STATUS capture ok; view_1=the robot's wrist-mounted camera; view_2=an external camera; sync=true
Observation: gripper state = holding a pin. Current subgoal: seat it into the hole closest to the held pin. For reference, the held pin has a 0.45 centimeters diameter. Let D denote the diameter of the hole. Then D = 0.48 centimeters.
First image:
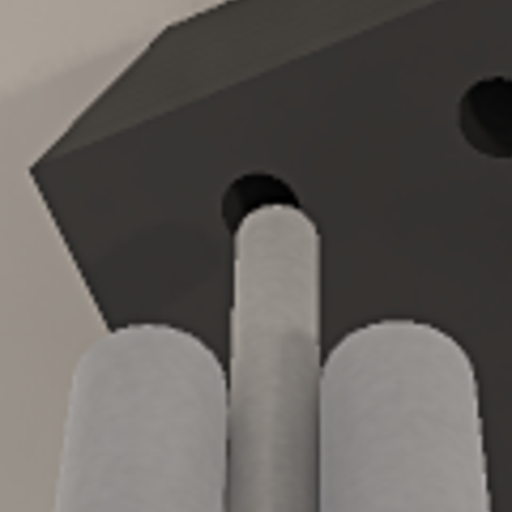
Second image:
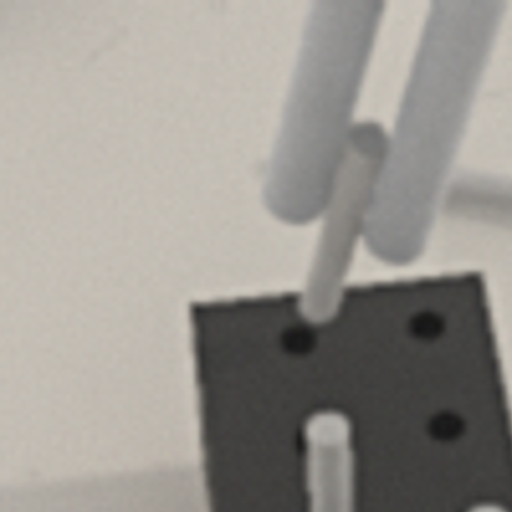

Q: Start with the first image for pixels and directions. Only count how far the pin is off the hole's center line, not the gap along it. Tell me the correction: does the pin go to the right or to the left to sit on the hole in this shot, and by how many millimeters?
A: To the left, 2 millimeters
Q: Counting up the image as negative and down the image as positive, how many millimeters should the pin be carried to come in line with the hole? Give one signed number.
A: +1 mm
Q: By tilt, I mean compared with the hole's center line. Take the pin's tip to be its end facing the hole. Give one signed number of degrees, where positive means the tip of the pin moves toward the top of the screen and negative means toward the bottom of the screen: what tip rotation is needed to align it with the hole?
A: -7
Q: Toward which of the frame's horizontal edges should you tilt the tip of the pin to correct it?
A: Toward the bottom edge
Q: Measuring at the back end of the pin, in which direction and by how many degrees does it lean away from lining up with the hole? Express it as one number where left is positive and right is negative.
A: -13°
